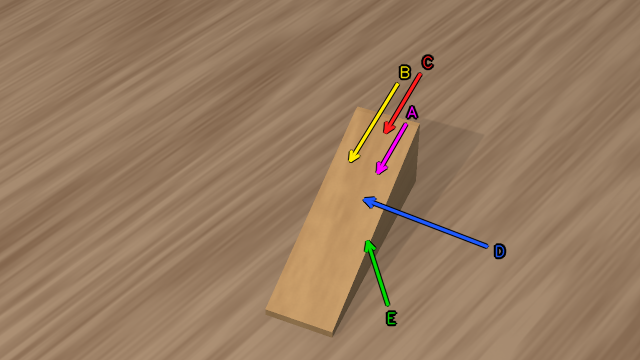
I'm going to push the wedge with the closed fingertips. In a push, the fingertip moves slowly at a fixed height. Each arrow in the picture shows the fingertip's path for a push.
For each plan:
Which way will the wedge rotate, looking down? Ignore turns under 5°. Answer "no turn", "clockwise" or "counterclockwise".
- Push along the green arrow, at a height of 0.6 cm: clockwise
